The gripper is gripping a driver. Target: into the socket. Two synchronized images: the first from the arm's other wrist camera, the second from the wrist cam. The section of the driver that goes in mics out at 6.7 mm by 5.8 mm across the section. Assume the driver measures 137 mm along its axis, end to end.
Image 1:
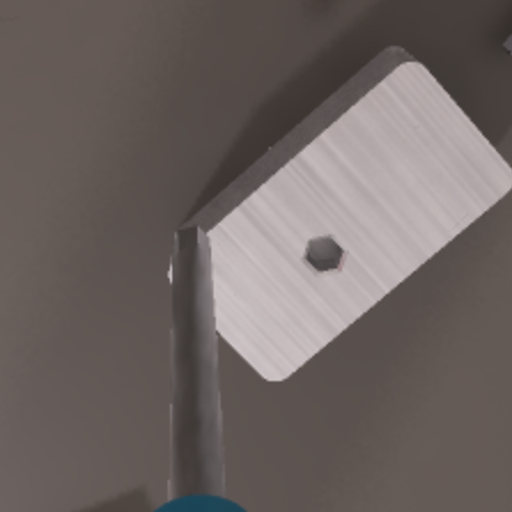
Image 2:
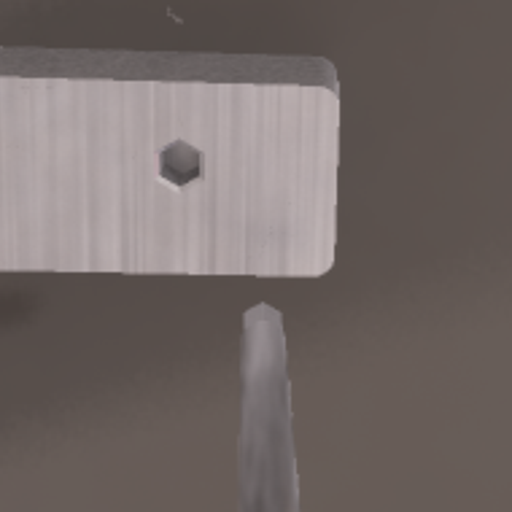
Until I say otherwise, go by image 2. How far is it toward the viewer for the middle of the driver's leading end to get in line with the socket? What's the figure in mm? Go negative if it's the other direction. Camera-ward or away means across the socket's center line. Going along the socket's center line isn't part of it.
19
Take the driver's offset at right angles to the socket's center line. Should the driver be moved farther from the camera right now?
No
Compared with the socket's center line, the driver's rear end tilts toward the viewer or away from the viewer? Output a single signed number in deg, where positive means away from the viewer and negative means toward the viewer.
-6
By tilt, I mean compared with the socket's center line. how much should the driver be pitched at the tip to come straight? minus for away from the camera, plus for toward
+6°
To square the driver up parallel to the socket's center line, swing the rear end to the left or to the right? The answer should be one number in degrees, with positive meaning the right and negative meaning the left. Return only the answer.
-1
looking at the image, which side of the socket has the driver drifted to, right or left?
right
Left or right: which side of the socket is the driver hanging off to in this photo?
right
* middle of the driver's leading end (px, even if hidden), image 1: [191, 241]
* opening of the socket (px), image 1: [325, 256]
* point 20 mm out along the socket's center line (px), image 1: [334, 290]
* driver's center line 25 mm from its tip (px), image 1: [193, 303]
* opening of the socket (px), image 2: [179, 166]
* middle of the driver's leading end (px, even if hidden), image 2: [262, 321]
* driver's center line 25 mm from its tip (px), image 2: [264, 376]
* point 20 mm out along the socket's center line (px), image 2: [166, 205]
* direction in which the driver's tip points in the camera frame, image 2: [-0.10, -0.16, 0.98]
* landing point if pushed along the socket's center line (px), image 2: [264, 293]
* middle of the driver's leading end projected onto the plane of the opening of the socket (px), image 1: [193, 223]
